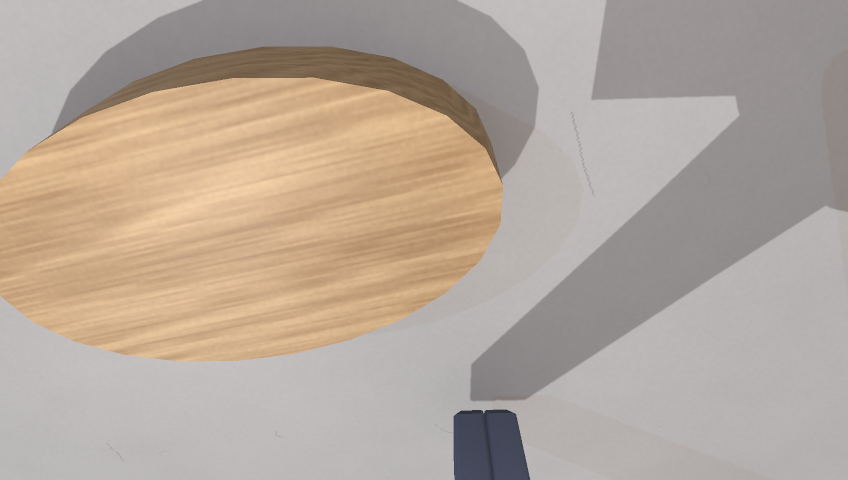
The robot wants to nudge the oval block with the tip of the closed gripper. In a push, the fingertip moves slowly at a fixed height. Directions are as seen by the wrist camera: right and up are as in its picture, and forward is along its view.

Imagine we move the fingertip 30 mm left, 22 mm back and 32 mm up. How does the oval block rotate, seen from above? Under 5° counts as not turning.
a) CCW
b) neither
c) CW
b

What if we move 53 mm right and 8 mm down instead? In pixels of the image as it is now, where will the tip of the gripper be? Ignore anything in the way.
(746, 465)

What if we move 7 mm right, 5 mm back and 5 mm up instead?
(520, 408)

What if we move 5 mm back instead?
(485, 433)
